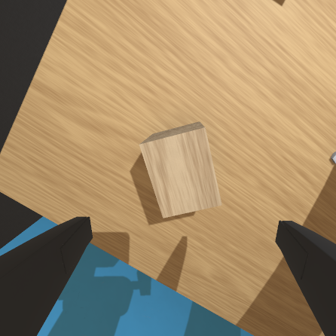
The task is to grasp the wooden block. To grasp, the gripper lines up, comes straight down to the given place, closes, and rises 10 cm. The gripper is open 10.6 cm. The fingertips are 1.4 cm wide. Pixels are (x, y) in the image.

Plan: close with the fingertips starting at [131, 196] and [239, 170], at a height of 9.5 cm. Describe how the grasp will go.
The fingers miss it, and close on air.
